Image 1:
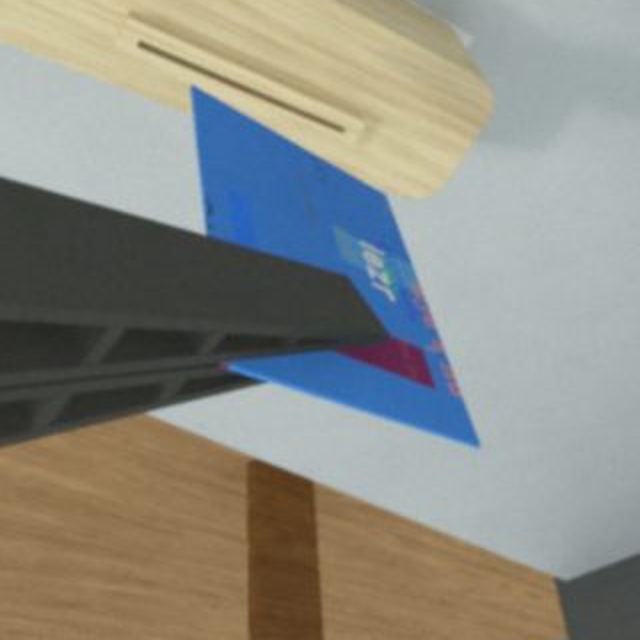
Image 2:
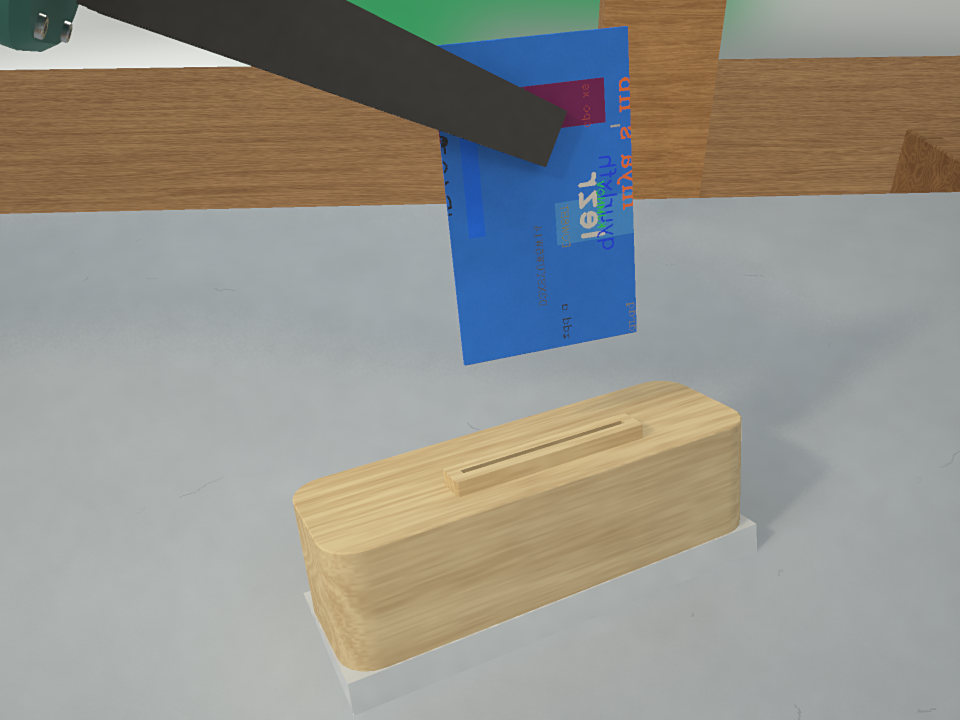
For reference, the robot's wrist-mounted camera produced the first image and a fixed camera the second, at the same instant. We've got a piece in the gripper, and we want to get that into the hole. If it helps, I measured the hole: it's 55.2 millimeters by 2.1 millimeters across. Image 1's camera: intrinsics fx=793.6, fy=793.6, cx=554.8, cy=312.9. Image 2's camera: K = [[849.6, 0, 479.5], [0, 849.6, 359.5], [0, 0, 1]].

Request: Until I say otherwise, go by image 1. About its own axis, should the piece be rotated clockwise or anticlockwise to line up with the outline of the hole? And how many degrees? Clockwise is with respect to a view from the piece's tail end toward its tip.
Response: Anticlockwise, 9 degrees
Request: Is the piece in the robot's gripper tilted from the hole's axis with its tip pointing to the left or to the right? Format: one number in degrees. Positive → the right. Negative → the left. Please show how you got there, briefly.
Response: Tip at (297, 145)
50 mm back along its center line: (332, 277)
If it were straight, that would be at (332, 277)
The difference has a component of 0.0 px to the left
At about 5.17 px/mm, that's 0.0 / 5.17 = 0.0 mm
Its tail end leans asin(0.0 / 50) = 0° that way
Answer: 0
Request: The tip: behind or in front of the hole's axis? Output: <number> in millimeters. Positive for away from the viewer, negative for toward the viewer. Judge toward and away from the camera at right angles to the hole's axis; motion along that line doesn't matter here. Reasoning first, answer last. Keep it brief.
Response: Image 1: tip at (297, 145), hole at (250, 91)
Image 2: tip at (552, 348), hole at (545, 445)
Let g be the gap along the axis, d the offset away from image 1's camera, and s the offset to the right in image 1
s ≈ 7.9 mm
In image 1 it looks 13.5 mm out along the axis: 0.47 g + 0.88 d - 0.03 s = 13.5
In image 2 it looks 28.2 mm out along the axis: 0.89 g - 0.2 d + 0.41 s = 28.2
Solving: g = 28.2 mm, d = 0.6 mm
Answer: 0.6
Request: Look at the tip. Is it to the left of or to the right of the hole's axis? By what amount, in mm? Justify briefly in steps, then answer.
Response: Tip at (297, 145), hole at (250, 91)
Gap along the axis ≈ 28.2 mm
Pushed straight in, it lands at (282, 89)
Its miss has a component of 31.3 px to the right
Scale that way ≈ 3.98 px/mm
Offset = 31.3 / 3.98 = 7.9 mm
Answer: Right, 7.9 mm
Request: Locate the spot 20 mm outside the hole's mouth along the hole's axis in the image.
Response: (259, 130)
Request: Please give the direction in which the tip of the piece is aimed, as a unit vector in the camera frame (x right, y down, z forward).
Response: [-0.35, -0.67, 0.65]
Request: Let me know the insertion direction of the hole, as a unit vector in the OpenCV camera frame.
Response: [-0.35, -0.67, 0.65]
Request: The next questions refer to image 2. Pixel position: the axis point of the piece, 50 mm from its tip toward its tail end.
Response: (540, 176)
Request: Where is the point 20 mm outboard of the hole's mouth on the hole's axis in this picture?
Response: (541, 383)
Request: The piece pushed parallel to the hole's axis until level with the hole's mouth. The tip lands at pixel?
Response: (558, 434)
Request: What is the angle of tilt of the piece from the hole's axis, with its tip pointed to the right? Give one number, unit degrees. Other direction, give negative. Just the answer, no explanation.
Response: 0
